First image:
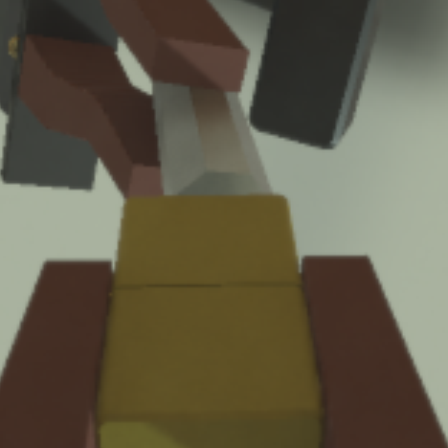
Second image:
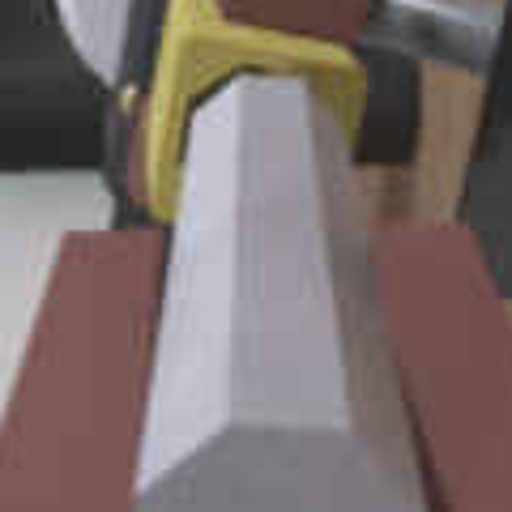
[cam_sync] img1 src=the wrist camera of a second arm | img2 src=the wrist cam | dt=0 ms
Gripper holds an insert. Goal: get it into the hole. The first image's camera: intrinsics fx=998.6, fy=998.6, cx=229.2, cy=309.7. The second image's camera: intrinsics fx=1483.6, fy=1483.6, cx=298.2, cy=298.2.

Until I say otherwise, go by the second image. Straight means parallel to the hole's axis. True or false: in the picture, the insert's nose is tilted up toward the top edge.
True
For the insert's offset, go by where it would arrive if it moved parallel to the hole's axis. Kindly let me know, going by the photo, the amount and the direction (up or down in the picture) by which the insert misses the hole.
Up, 1.9 mm
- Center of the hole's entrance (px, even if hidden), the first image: (207, 267)
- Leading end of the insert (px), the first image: (222, 221)
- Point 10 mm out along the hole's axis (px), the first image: (206, 221)
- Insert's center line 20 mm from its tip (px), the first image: (208, 157)
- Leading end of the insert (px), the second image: (266, 150)
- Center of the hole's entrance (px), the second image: (258, 144)
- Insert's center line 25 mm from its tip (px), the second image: (269, 256)
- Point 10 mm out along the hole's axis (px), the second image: (268, 170)
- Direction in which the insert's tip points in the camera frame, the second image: [-0.03, -0.36, 0.93]
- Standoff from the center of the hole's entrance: 11.1 mm
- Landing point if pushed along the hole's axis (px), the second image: (255, 122)
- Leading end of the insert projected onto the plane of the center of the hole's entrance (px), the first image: (225, 272)
